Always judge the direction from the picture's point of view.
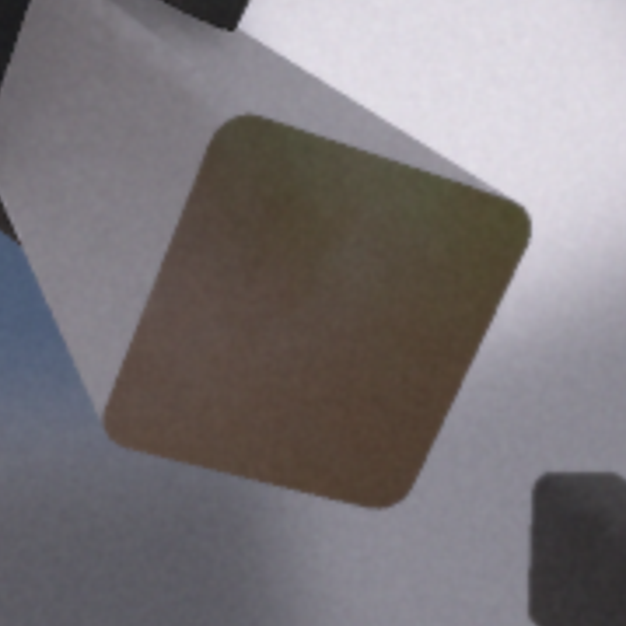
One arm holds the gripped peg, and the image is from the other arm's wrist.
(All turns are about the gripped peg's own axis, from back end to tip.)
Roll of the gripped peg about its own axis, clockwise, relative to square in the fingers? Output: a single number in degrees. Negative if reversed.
-5
